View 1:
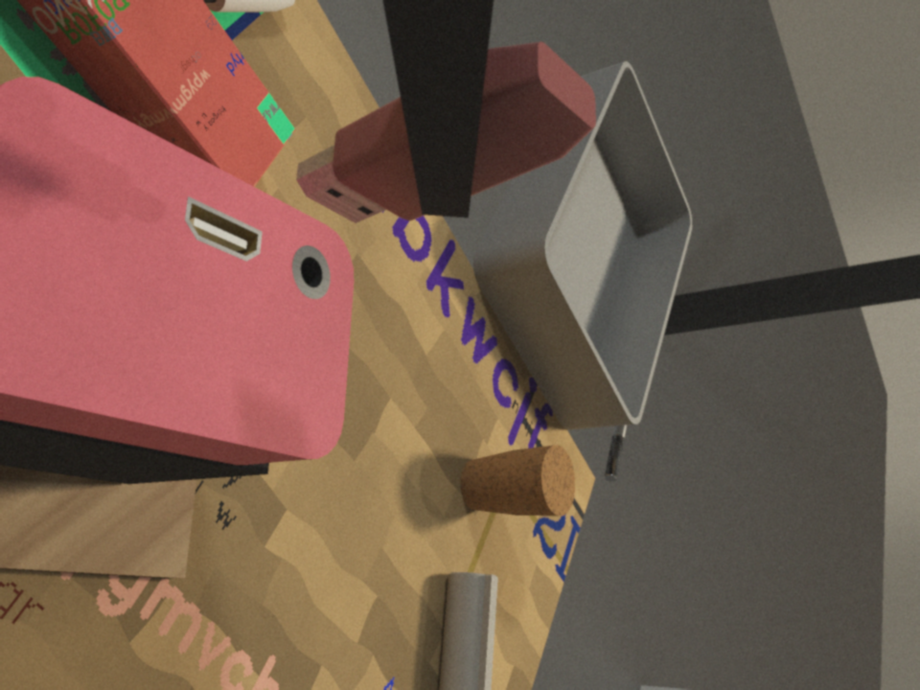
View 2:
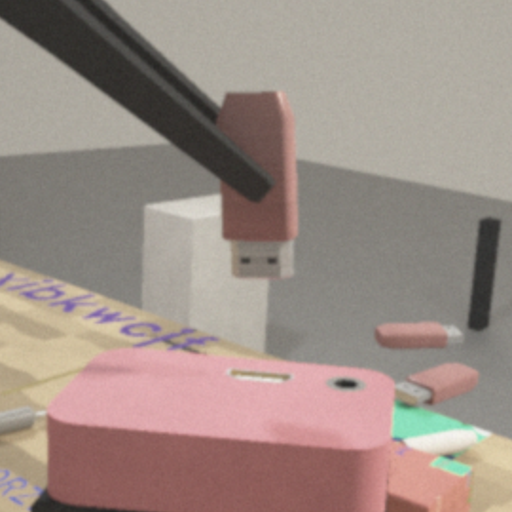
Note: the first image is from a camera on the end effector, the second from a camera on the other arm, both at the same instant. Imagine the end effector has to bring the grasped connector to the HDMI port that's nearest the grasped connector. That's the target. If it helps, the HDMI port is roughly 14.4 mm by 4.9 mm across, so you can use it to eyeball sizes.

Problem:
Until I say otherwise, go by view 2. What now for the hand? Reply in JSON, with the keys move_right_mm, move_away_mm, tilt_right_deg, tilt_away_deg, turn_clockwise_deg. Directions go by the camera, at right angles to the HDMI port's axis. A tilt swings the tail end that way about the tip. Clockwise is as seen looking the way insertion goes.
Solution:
{"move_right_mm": 0.7, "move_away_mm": -0.2, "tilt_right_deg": 5, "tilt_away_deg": -5, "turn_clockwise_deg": -4}
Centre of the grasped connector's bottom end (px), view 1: (331, 197)
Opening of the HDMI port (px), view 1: (224, 232)
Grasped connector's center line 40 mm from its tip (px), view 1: (553, 93)
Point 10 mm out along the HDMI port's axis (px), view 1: (267, 220)
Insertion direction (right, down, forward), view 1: [-0.82, 0.13, 0.55]
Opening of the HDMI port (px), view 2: (259, 376)
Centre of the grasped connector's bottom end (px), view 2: (261, 276)
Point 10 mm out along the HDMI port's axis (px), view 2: (261, 336)
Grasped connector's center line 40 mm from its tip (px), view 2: (255, 101)
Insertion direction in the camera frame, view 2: [-0.09, 0.97, 0.24]
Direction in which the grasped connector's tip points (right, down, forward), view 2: [0.01, 0.99, 0.17]
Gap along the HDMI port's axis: 24 mm
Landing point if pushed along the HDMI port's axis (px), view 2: (256, 375)
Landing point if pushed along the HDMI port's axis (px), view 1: (220, 230)

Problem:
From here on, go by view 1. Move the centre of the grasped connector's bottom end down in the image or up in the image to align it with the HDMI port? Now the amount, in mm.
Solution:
0 mm

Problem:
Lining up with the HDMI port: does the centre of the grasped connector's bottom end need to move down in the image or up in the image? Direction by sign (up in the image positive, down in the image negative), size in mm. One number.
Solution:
0
